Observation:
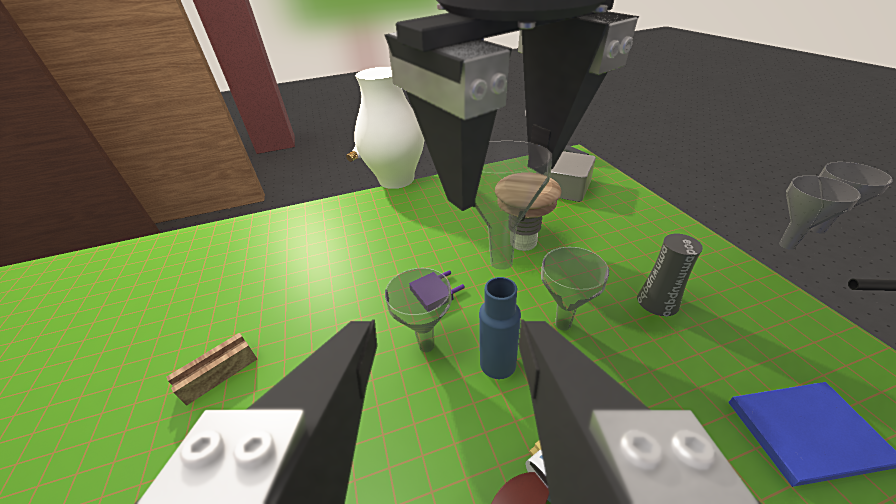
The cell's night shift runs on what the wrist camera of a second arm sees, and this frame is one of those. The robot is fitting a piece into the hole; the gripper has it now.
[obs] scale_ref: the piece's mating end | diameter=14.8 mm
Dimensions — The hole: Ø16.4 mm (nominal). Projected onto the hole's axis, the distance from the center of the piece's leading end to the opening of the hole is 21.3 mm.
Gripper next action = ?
Swing the piece's upper end 6° nearer to the camera, pivoting on its tip. Shift the piece 3 mm further from the camera. Then guide it straight in.
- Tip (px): (501, 263)
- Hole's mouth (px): (500, 287)
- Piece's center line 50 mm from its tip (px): (502, 176)
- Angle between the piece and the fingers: 9°
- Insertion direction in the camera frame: [0.06, 0.77, 0.64]
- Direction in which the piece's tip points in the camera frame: [0.07, 0.83, 0.55]
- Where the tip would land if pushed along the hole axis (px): (500, 290)
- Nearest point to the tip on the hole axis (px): (501, 260)
